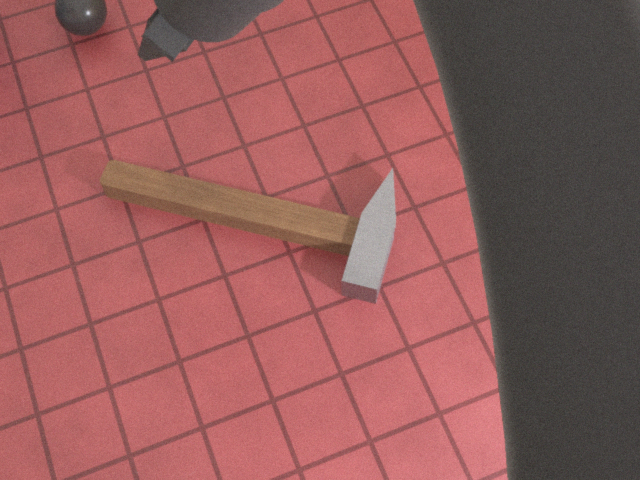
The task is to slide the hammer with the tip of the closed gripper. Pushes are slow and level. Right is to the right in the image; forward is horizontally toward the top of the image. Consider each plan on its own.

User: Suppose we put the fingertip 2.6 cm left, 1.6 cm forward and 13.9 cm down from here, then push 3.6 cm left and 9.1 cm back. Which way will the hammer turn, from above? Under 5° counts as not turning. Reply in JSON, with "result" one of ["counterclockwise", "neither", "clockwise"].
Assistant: {"result": "counterclockwise"}

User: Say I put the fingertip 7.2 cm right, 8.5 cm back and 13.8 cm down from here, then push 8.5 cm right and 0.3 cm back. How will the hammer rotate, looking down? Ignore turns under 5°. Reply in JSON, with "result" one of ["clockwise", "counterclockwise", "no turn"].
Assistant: {"result": "clockwise"}

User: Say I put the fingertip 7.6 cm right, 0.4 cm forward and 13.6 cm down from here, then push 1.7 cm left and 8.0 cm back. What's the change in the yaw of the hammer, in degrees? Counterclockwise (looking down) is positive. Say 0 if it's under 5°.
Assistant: 25

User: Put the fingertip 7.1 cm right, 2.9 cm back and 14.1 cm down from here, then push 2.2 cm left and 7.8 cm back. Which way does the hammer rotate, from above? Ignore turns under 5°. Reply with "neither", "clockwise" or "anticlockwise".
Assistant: anticlockwise

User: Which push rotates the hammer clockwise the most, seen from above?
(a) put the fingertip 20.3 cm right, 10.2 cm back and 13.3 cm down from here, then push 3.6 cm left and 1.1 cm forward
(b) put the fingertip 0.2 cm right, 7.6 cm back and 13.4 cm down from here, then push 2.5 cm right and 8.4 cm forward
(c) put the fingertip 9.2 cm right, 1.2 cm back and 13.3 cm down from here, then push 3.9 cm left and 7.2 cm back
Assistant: (b)

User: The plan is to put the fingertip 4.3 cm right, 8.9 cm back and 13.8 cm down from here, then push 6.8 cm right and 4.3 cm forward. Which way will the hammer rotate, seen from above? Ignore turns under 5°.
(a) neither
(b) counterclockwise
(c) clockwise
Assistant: c
